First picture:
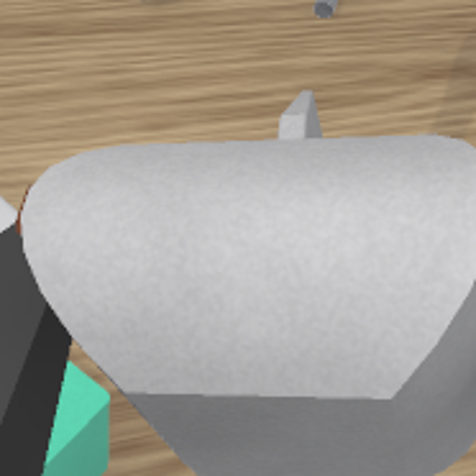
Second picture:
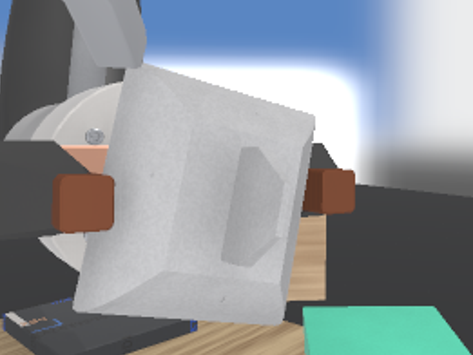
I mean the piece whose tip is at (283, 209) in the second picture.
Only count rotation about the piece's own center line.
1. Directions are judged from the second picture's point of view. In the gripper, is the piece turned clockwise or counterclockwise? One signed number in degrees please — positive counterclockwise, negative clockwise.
-12
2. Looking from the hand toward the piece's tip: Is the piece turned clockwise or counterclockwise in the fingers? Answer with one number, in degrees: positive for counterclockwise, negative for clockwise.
+12
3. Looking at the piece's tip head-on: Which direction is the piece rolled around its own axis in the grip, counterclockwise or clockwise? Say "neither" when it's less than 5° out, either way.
Clockwise
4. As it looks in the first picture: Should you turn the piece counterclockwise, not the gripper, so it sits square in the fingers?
No
